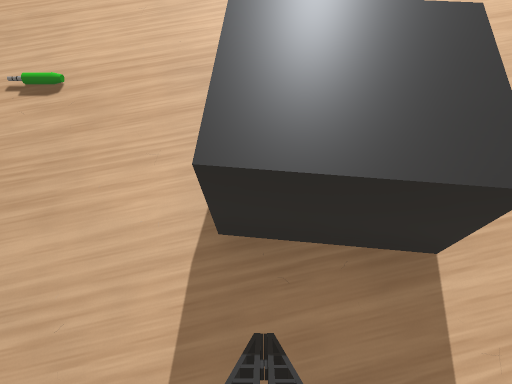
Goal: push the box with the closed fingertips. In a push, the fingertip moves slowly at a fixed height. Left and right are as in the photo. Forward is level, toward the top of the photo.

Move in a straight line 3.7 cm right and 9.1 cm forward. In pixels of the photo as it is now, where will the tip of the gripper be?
[323, 172]

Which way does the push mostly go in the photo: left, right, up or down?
up

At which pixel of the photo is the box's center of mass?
[338, 129]

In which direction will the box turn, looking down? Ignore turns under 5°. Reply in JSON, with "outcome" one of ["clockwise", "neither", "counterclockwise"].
{"outcome": "neither"}
